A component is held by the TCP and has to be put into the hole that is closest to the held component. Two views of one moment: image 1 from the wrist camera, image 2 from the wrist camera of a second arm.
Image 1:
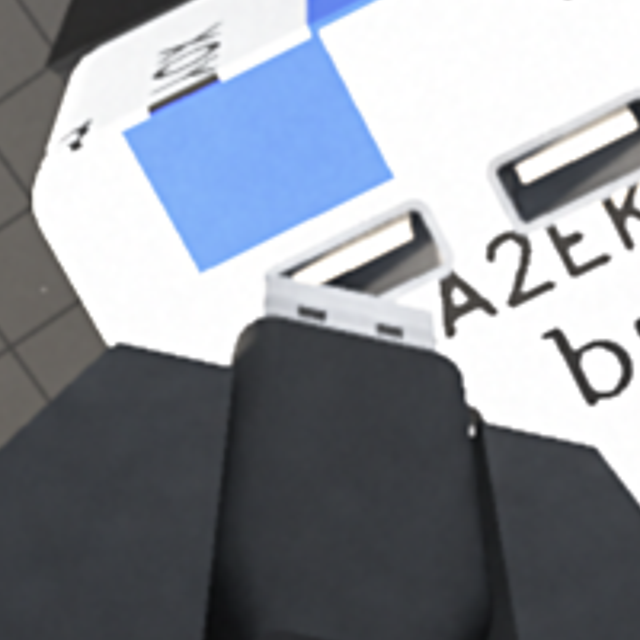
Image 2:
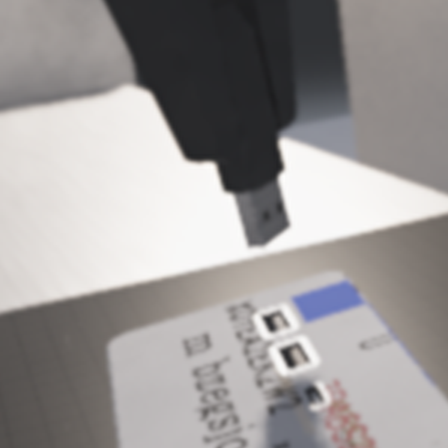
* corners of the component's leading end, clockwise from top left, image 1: [265, 271], [435, 308], [420, 368], [251, 330]
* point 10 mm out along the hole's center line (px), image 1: [362, 318]
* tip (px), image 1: [343, 319]
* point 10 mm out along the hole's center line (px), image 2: [263, 277]

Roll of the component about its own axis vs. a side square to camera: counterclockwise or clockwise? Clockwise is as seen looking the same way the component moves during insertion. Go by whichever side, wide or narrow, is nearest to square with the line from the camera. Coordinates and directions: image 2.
clockwise
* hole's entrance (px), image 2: [275, 321]
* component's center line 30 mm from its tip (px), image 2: [232, 95]
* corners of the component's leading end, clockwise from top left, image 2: [245, 250], [275, 229], [294, 227], [265, 249]

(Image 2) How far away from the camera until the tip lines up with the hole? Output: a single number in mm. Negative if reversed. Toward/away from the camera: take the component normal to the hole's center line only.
-0.5
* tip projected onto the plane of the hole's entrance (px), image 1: [337, 236]
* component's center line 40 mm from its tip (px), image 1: [339, 618]
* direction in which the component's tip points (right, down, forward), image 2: [0.20, 0.95, 0.26]
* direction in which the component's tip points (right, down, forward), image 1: [0.00, -0.25, 0.97]
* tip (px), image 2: [270, 239]

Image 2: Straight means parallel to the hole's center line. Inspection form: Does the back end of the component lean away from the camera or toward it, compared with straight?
The back end leans 2.1° away from the camera.

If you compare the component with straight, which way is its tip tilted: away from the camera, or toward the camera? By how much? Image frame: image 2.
Toward the camera, 2.1 degrees
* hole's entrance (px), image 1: [357, 270]

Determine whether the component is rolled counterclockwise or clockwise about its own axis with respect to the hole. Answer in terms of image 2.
clockwise

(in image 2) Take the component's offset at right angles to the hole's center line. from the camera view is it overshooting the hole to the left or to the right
to the right

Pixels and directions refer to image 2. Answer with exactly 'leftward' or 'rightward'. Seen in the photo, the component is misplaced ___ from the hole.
rightward
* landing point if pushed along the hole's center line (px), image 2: [290, 316]

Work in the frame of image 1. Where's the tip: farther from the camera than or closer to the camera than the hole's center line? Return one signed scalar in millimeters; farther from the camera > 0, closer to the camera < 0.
-2.9

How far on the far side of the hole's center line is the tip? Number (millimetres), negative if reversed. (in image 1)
-2.9
